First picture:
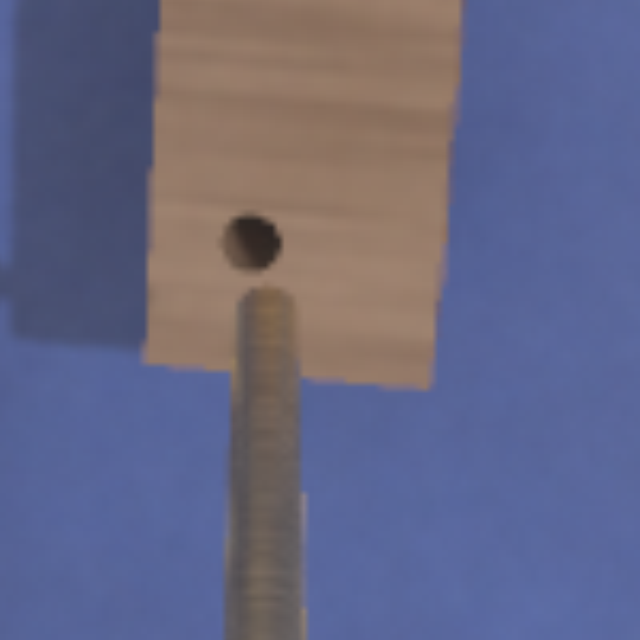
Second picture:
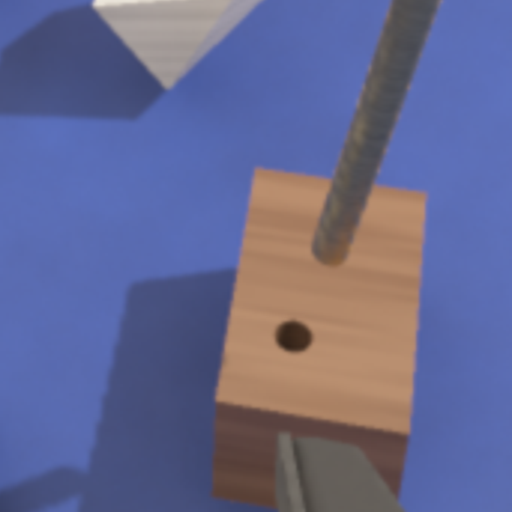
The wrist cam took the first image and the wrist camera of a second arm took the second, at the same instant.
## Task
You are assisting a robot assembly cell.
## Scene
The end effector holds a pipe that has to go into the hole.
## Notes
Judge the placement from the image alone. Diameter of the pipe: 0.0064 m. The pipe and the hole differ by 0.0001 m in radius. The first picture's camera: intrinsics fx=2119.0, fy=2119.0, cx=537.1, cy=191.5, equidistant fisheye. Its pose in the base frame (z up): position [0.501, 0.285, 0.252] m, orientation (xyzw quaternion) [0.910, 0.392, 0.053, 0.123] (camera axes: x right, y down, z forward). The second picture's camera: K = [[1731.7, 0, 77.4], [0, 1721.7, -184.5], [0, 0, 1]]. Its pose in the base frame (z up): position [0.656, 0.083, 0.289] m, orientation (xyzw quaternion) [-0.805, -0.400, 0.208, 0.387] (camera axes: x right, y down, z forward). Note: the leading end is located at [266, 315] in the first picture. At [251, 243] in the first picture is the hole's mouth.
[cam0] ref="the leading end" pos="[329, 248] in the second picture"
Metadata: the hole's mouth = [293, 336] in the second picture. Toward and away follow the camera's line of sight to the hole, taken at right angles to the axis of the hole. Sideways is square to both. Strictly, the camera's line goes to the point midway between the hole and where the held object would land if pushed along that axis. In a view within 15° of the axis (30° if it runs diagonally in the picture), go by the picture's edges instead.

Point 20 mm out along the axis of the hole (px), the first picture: [225, 300]
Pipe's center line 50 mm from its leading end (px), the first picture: [264, 600]
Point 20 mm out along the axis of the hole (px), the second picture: [299, 264]
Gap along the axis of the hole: 24.8 mm
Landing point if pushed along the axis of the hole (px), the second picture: [320, 338]
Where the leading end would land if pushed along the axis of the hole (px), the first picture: [293, 243]
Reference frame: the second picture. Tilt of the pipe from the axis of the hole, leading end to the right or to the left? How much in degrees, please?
Left, 7°
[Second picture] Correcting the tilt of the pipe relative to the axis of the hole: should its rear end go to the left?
Yes
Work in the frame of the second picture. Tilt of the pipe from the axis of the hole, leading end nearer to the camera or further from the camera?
Further
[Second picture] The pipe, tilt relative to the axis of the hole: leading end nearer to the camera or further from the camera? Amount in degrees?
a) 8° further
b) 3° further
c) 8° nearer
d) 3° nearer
a
